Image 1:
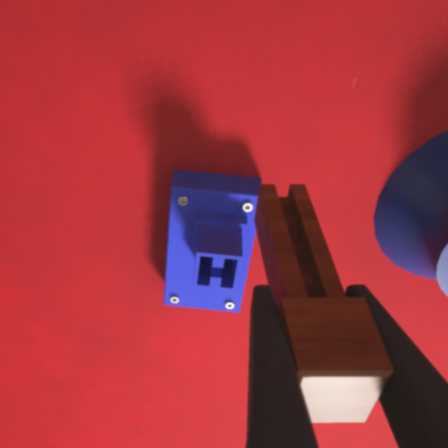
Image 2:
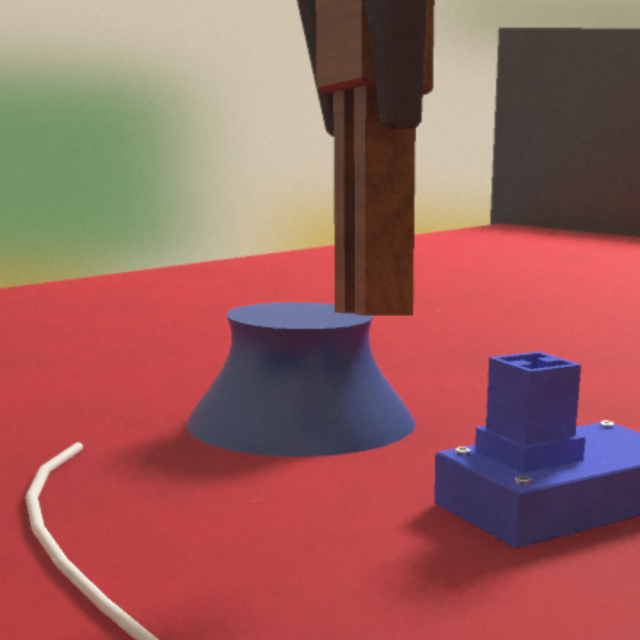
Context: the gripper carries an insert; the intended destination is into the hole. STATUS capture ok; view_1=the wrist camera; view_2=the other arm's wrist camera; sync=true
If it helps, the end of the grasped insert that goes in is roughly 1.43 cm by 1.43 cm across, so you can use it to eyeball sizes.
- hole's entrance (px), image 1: (216, 272)
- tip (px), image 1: (278, 203)
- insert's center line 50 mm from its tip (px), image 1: (311, 316)
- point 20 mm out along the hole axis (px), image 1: (215, 306)
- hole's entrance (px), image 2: (534, 360)
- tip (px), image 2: (373, 314)
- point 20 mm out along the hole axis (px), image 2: (539, 285)
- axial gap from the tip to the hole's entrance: 1.28 cm
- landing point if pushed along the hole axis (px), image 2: (373, 363)
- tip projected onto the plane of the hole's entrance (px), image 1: (276, 183)

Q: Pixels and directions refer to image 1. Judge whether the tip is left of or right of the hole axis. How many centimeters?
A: right, 2.27 cm

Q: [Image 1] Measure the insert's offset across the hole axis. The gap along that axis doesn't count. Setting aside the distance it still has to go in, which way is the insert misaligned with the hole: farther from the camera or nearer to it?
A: Nearer

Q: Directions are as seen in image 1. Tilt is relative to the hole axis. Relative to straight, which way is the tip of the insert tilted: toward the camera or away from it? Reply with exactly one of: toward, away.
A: toward

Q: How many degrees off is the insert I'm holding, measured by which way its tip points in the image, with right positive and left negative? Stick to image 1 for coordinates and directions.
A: -5.6°

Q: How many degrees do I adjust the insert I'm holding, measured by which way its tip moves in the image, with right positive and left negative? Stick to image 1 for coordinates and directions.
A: 5.6°
